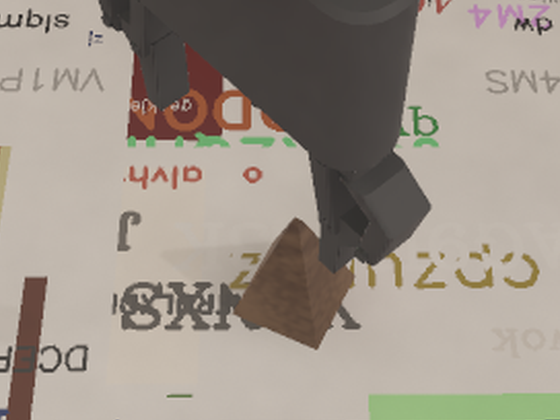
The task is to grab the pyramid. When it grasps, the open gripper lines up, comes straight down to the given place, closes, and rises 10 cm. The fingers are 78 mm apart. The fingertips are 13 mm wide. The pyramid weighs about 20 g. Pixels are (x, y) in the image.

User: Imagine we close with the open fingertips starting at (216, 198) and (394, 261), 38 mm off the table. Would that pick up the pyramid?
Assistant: Yes.
